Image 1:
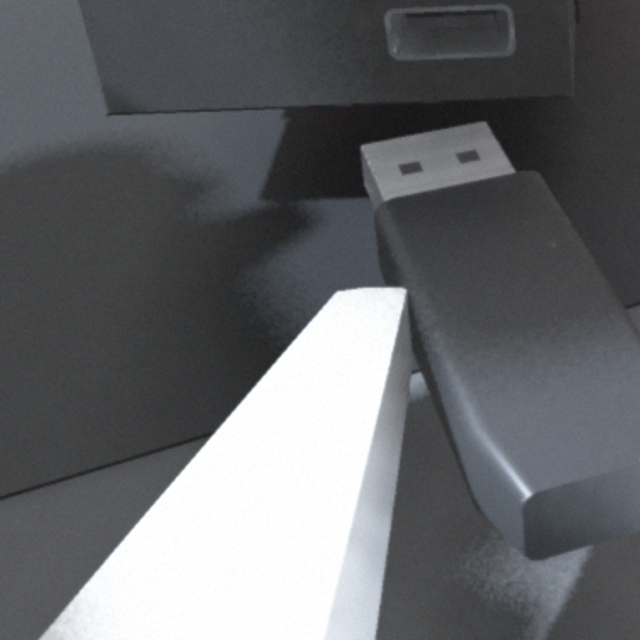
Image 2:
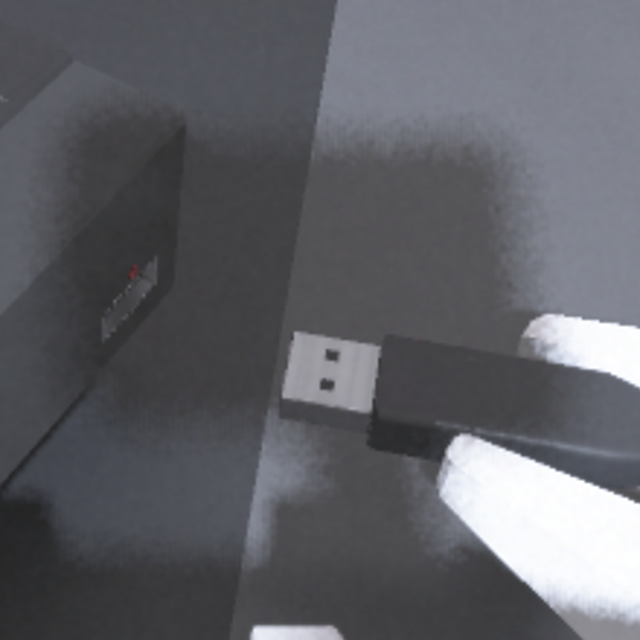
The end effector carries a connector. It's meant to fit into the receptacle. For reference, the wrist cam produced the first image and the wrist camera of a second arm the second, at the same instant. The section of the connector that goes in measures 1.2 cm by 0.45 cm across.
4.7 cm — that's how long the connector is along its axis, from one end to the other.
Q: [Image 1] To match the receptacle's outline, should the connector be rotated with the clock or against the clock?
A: against

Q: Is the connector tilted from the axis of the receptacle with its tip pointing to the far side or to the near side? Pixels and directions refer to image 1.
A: Far side

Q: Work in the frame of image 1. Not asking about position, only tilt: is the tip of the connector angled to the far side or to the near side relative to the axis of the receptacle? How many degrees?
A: Far side, 7°

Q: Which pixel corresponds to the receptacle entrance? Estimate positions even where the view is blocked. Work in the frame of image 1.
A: (450, 32)

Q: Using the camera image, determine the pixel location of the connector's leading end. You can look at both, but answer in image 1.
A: (425, 152)

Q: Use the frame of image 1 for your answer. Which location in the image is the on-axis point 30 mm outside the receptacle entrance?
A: (419, 193)

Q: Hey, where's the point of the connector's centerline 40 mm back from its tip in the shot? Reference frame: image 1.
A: (568, 433)

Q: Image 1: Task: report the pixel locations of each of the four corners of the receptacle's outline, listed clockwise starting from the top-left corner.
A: (388, 13), (507, 8), (511, 51), (394, 55)

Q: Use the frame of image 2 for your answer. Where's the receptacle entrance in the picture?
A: (130, 298)

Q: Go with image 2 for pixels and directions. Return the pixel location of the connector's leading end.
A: (285, 373)

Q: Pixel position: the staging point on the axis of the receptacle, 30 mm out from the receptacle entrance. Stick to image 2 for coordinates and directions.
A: (321, 396)

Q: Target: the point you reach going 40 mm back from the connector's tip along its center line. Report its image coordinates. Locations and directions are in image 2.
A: (592, 428)

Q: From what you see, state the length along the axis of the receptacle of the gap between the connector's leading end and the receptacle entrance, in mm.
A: 24.4 mm

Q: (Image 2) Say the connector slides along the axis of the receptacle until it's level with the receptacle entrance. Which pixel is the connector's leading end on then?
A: (131, 294)

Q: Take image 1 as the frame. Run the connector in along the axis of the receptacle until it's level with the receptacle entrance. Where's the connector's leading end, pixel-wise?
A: (449, 26)
